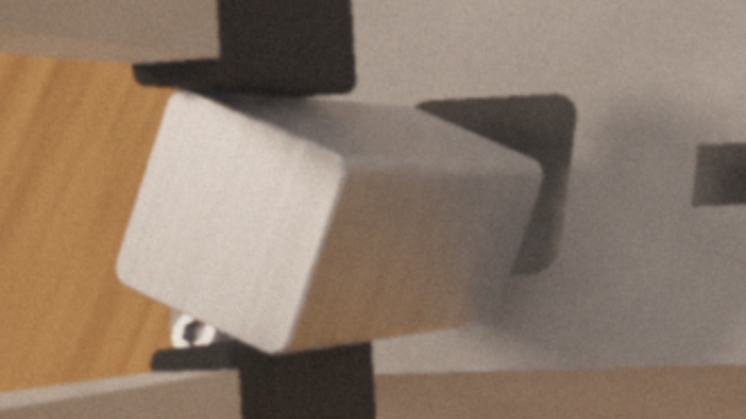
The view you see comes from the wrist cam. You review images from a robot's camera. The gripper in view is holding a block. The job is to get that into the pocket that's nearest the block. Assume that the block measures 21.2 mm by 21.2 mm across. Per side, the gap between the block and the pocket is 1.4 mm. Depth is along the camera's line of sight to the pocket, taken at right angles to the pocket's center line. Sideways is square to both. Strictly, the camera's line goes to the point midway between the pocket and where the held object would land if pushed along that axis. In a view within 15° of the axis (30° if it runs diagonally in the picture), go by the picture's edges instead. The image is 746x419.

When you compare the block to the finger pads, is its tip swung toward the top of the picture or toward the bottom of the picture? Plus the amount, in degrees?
0°

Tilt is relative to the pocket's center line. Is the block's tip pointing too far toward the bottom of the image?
No

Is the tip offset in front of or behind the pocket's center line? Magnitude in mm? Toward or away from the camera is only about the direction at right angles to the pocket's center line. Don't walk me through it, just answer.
2.8 mm in front

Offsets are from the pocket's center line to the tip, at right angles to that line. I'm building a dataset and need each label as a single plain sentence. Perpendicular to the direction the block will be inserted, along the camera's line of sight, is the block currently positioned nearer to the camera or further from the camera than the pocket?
It is positioned nearer to the camera.

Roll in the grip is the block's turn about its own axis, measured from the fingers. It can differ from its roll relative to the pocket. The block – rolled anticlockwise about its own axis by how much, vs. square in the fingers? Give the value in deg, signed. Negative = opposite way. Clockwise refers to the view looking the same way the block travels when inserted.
-25

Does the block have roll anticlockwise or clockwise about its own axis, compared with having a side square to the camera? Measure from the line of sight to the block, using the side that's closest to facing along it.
Clockwise

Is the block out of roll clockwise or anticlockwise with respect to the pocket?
Clockwise

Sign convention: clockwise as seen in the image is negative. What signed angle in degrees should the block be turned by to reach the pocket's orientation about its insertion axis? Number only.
25

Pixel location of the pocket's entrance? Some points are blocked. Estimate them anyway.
(479, 185)

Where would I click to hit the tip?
(446, 215)

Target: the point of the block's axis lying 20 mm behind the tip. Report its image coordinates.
(320, 218)

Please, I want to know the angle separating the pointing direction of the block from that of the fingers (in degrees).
0

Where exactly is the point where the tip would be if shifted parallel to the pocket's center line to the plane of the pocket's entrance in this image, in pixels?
(473, 228)
